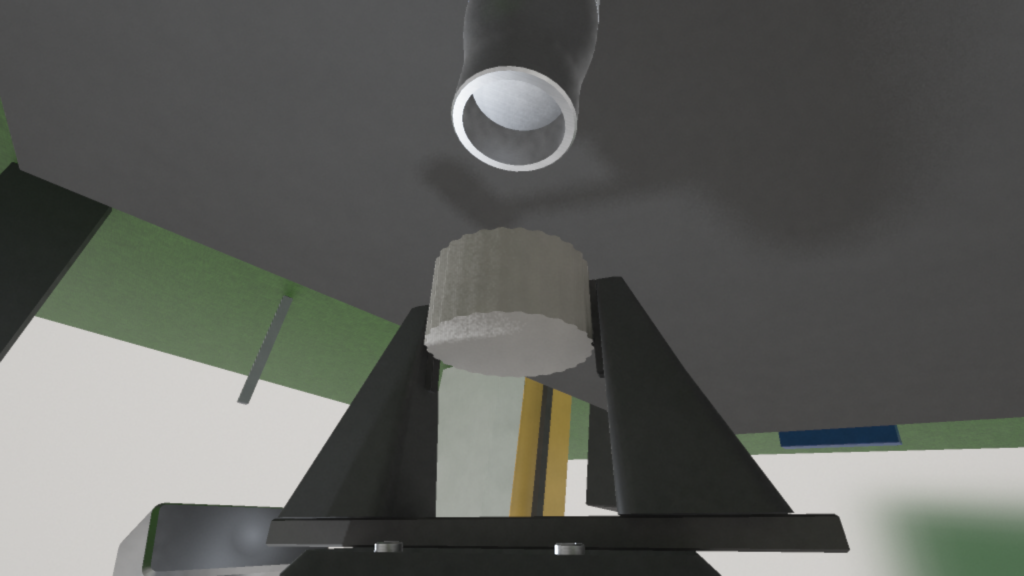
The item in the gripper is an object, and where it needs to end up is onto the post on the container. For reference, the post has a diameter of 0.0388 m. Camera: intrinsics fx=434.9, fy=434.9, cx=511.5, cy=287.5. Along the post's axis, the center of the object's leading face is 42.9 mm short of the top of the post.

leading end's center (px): (511, 274)
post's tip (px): (513, 127)
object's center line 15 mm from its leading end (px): (509, 321)
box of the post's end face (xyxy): [453, 70, 574, 171]
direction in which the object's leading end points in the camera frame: [0.03, -0.86, 0.51]
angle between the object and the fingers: 2°
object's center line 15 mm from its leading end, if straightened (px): (504, 321)
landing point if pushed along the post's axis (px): (527, 166)
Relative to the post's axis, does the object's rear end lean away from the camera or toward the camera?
toward
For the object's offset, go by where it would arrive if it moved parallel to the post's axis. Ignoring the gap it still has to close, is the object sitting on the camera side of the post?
No
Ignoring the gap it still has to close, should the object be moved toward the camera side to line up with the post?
Yes
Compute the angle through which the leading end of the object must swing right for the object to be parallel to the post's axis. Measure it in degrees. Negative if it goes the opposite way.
5
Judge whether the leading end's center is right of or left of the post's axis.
right
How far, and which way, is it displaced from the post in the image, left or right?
7 mm right
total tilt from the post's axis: 6°
